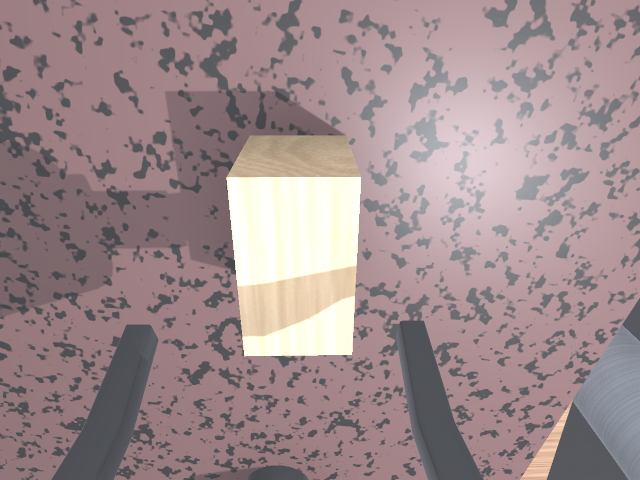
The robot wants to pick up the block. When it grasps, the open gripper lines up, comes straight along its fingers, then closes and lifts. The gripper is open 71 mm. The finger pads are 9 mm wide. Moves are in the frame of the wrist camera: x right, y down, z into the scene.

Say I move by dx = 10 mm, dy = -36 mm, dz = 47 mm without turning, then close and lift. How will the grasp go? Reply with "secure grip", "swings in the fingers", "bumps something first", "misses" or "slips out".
secure grip
